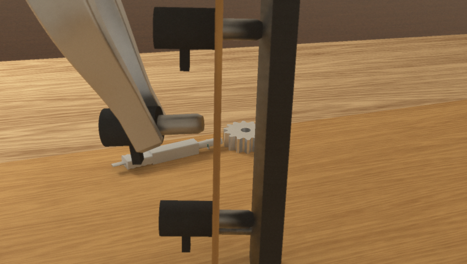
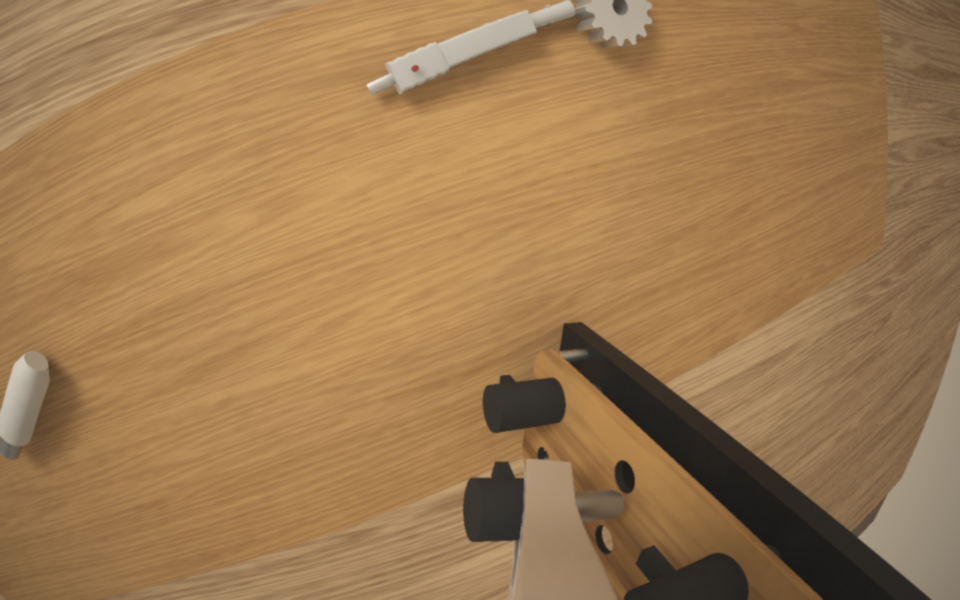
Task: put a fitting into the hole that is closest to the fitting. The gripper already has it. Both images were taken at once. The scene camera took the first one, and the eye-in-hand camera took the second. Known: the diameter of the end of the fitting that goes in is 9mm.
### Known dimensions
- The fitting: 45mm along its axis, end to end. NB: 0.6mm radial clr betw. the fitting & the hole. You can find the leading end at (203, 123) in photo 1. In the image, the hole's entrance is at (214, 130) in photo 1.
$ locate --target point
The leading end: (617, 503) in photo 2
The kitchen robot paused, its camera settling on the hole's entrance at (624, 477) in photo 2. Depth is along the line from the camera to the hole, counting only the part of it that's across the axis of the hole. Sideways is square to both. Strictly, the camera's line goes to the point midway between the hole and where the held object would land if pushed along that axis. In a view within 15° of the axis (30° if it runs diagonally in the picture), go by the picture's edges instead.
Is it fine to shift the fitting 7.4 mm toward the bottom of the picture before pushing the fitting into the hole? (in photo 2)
No. That move goes the wrong way. Swing the fitting's rear end 10.4° toward the bottom of the picture, pivoting on its leading end. Move the fitting 7.4 mm toward the top of the picture. Then slide it straight in.
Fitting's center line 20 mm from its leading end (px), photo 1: (158, 125)
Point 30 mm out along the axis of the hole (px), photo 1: (146, 129)
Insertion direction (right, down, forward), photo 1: [1.00, 0.02, 0.02]
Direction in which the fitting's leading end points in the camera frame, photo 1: [0.99, -0.04, -0.15]
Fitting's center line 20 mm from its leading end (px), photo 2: (557, 507)
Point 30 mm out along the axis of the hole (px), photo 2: (535, 499)
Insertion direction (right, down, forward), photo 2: [0.94, -0.04, 0.35]
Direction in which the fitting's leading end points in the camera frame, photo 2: [0.95, 0.12, 0.27]
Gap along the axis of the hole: 4.8 mm
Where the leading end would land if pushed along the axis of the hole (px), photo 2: (630, 499)
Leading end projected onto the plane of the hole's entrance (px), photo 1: (214, 123)
